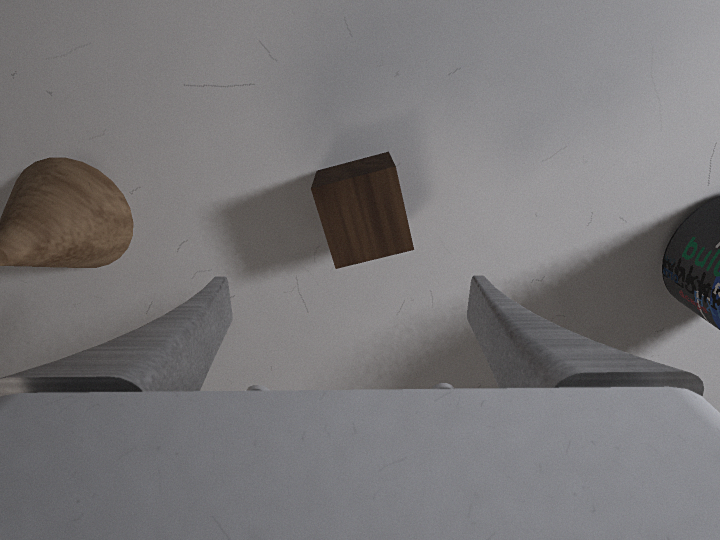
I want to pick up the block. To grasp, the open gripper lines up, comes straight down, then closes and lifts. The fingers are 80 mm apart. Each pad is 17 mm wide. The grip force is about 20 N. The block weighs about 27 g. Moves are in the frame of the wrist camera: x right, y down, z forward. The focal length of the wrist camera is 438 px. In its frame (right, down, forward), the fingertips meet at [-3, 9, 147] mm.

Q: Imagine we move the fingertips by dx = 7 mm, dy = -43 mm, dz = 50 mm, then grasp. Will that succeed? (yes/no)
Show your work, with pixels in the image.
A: Open fingertips: [279, 194] and [457, 194]
Their height above the table: 16 mm
Way in: clear.
The fingers overlap it by 19 mm from their tips.
Width at the pads: 38 mm
Once gripped, the pads press on it about 10° from head-on.
Weight: about 27 g
Center of mass: [363, 208], 7 mm horizontally from the middle of where it's gripped
The pads can hold that.
Answer: yes
